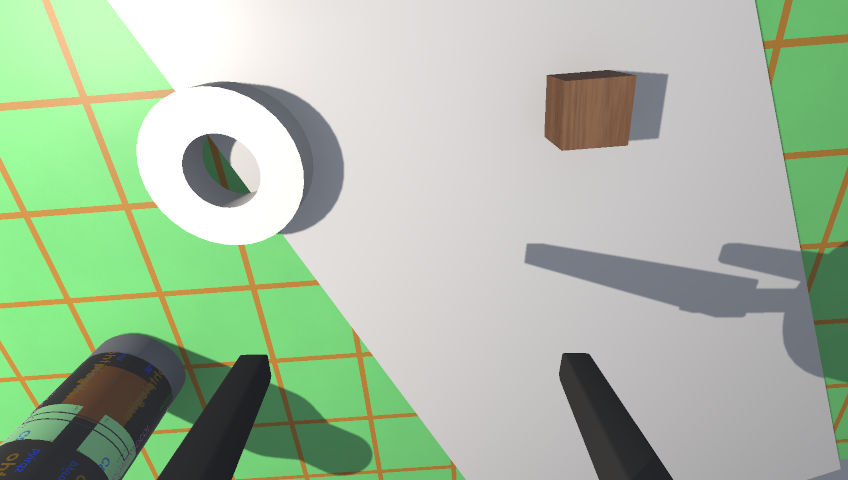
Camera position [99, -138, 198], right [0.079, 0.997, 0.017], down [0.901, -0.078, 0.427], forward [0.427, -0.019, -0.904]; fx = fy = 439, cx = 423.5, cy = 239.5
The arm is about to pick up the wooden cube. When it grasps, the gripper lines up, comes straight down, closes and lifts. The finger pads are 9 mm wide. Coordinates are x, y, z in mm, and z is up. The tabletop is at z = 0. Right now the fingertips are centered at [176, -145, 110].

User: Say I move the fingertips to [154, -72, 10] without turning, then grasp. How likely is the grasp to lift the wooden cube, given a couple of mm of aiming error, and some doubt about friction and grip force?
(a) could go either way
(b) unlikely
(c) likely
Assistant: b

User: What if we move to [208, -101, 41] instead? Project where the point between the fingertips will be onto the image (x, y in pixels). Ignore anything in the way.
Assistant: [524, 304]

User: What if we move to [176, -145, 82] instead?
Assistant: [415, 303]

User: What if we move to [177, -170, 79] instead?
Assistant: [339, 308]

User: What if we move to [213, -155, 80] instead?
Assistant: [397, 391]

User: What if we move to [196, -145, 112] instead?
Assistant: [422, 429]

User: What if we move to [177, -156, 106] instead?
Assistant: [373, 361]
